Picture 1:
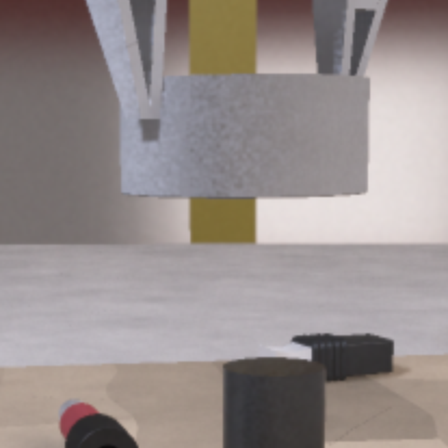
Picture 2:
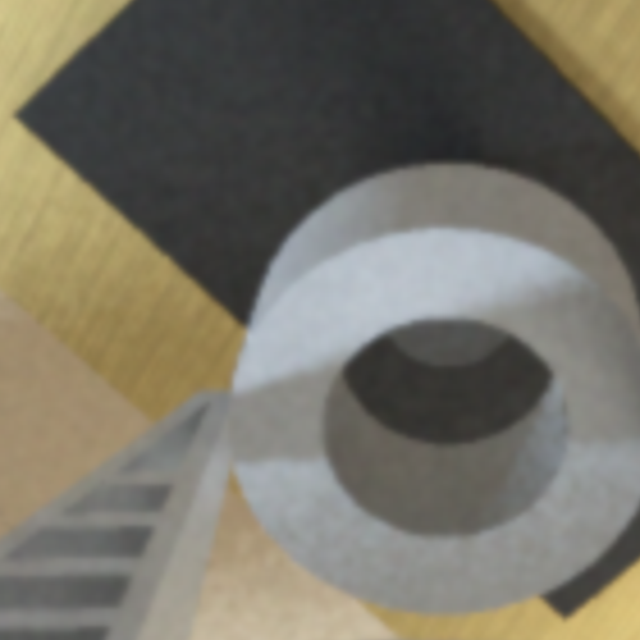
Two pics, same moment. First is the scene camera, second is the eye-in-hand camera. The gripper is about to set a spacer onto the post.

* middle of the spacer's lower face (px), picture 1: (243, 192)
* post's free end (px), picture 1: (274, 366)
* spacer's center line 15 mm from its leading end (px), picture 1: (243, 106)
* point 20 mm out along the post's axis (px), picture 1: (274, 251)
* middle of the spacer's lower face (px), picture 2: (448, 346)
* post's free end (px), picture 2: (448, 305)
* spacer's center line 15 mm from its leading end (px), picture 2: (446, 409)
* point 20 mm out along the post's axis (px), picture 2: (446, 373)
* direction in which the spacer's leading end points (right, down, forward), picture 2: [-0.04, -0.31, 0.95]
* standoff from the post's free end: 29.8 mm
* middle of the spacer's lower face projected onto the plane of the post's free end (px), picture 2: (452, 246)
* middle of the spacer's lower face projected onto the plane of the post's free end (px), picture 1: (243, 359)

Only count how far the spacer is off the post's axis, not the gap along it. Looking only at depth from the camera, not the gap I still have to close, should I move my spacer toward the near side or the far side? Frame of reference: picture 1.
Toward the near side.

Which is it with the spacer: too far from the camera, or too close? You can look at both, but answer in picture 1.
Too far from the camera, 6.2 mm.
